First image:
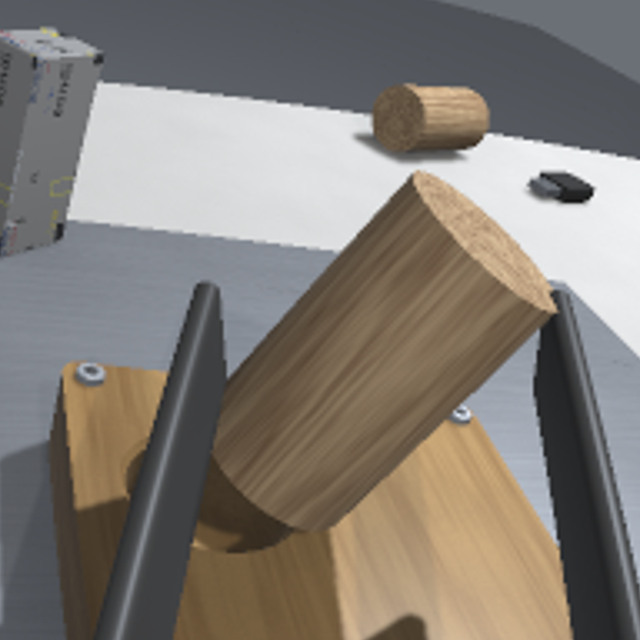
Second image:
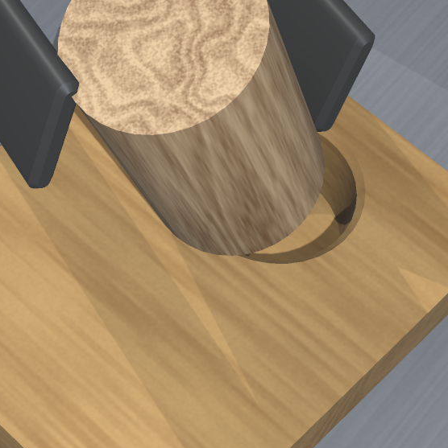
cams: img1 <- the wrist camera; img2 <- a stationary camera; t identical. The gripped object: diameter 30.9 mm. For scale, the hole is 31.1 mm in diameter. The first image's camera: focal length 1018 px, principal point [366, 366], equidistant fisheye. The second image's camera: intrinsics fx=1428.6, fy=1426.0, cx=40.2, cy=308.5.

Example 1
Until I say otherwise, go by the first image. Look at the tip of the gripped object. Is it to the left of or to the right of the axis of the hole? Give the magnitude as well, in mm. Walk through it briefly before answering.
Lower end at [274, 460], hole at [211, 487]
Gap along the axis ≈ 9.6 mm
Pushed straight in, it lands at [260, 501]
Its miss has a component of 50.7 px to the right
Scale that way ≈ 5.6 px/mm
Offset = 50.7 / 5.6 = 9.1 mm
Answer: 9.1 mm right
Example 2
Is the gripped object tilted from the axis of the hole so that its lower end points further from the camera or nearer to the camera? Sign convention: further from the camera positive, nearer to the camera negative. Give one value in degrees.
-2
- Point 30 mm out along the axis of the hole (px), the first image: [255, 346]
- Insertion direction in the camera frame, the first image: [-0.32, 0.83, 0.47]
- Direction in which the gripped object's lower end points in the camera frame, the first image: [-0.65, 0.67, 0.37]
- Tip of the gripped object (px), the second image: [236, 172]
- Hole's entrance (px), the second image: [273, 183]
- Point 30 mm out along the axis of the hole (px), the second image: [300, 85]
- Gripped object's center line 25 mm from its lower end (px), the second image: [205, 115]
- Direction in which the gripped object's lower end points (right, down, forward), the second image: [0.32, 0.28, 0.90]
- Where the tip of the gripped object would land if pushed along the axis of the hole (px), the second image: [229, 201]
